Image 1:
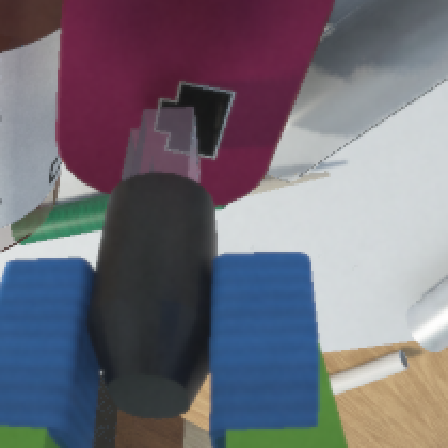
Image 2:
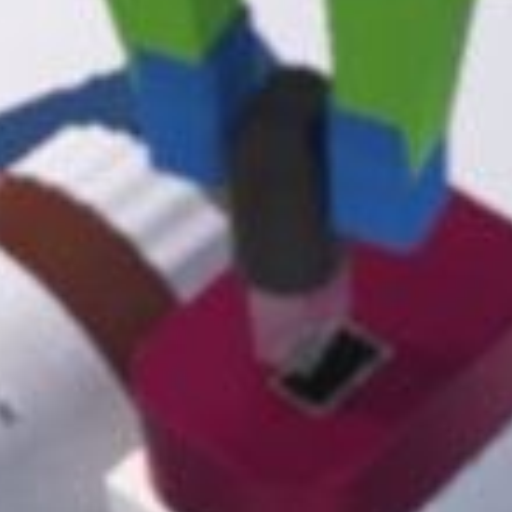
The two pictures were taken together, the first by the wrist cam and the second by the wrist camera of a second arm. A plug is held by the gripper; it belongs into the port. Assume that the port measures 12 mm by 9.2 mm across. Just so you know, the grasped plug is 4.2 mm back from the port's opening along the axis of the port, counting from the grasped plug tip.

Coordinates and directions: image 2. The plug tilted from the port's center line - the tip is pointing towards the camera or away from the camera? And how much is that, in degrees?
0°
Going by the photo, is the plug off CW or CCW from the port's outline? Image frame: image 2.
It's off 16° CCW.
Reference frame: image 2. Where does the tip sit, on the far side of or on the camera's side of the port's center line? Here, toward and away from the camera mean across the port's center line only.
far side
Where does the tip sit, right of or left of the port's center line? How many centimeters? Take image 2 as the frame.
0.28 cm left
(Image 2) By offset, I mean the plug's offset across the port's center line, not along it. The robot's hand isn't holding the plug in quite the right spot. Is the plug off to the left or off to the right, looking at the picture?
It's off to the left.
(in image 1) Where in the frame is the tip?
[173, 140]
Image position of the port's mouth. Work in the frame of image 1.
[198, 122]
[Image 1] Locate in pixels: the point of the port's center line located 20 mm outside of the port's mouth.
[191, 226]
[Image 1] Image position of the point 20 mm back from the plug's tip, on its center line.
[161, 253]
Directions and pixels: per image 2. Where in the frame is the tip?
[304, 333]
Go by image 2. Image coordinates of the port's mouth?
[329, 366]
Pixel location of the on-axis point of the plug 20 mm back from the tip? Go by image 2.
[296, 214]
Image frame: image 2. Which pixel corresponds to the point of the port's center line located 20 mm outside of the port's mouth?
[323, 250]
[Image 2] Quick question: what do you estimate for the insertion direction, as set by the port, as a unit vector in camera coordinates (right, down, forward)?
[0.04, 0.62, 0.78]
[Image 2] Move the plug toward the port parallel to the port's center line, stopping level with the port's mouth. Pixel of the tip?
[305, 356]
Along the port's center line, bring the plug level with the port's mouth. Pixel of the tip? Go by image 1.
[175, 121]
